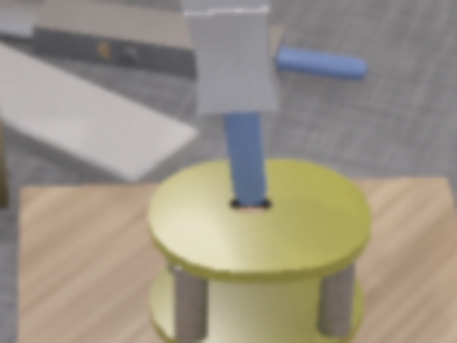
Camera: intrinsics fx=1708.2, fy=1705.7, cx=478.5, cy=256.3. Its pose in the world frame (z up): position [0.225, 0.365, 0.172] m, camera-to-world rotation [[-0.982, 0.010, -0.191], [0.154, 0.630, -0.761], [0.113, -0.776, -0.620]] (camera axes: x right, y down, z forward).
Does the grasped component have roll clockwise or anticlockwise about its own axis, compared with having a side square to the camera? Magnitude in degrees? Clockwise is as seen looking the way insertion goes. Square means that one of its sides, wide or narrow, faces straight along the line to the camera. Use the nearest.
Hard to tell from this view: somewhere between 18° clockwise and 16° anticlockwise. A closer look or another angle would help.

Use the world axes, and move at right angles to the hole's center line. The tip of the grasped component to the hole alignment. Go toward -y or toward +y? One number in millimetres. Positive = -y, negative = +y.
0.0

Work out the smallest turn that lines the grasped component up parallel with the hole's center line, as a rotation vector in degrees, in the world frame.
[-10, -7, 0]

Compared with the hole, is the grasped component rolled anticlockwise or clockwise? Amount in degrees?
Can't tell exactly from this view: somewhere between 38° clockwise and 4° clockwise. I'd look again from closer, or from another side.

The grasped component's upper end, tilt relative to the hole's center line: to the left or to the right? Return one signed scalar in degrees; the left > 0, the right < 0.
8

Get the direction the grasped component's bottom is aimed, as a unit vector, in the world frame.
[-0.12, 0.17, -0.98]

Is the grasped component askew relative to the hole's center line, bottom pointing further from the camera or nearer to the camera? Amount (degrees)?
9° nearer

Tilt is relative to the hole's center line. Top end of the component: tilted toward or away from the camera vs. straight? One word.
away

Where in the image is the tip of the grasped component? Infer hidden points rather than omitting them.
(251,201)

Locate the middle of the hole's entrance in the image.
(250,203)

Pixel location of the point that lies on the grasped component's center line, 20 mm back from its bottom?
(235,72)

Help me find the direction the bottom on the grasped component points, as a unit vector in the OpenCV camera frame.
[0.04, 0.86, 0.50]

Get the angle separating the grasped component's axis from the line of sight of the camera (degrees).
62

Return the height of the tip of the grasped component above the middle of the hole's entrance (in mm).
0.4

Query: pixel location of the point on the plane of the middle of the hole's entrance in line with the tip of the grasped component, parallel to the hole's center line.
(251,203)

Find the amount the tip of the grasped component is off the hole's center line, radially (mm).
0.1
